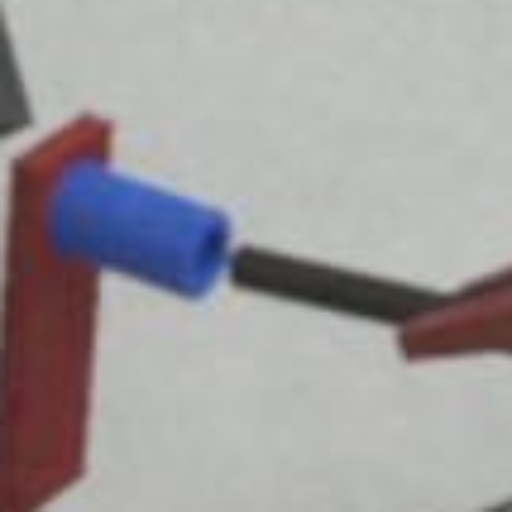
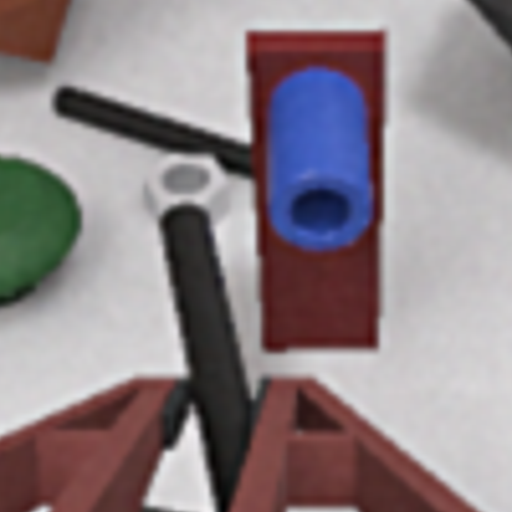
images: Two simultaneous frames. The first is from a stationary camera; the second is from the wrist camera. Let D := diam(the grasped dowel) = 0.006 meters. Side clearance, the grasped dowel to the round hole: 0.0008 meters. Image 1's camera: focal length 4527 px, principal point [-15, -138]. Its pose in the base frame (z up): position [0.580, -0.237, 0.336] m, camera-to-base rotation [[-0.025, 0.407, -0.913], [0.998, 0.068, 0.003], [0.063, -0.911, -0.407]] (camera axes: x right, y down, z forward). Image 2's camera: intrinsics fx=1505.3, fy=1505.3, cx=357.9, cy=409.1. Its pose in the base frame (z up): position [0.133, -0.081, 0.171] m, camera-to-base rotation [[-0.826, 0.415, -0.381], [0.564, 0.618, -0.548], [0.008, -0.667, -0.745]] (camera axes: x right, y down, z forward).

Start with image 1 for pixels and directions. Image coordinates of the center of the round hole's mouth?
[209, 256]
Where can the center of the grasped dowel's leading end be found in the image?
[232, 264]
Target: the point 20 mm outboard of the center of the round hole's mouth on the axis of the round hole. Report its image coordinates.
[340, 305]
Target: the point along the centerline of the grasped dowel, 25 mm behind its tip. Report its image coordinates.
[418, 309]
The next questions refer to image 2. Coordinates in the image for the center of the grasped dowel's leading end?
[183, 218]
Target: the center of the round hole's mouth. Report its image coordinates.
[320, 213]
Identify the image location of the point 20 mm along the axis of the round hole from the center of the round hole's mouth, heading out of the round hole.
[324, 326]
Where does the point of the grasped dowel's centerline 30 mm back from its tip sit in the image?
[223, 405]
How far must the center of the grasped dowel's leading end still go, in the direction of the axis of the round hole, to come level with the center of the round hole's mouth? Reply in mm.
12.0 mm
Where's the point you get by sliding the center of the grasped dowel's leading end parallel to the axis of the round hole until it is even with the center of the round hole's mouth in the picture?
[187, 152]
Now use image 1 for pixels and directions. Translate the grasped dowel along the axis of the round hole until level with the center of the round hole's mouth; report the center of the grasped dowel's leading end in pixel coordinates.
[152, 234]
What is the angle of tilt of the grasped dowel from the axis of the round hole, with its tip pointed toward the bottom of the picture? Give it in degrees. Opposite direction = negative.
6
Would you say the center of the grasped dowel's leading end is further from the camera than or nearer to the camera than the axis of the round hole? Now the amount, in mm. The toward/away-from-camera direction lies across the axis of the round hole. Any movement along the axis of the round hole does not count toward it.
nearer, 18.7 mm
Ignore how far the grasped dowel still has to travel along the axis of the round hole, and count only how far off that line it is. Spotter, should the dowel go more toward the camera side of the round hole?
No
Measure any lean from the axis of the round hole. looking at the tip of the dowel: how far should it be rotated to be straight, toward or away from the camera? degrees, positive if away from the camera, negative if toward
+8°
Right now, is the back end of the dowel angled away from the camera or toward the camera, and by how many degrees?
Away from the camera, 8 degrees
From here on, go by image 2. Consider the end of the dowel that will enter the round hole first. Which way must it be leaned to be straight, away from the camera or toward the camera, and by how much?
Toward the camera, 2°
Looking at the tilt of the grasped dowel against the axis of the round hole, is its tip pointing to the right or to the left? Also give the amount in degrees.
left, 10°
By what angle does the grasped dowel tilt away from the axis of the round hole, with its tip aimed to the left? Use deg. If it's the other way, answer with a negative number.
10
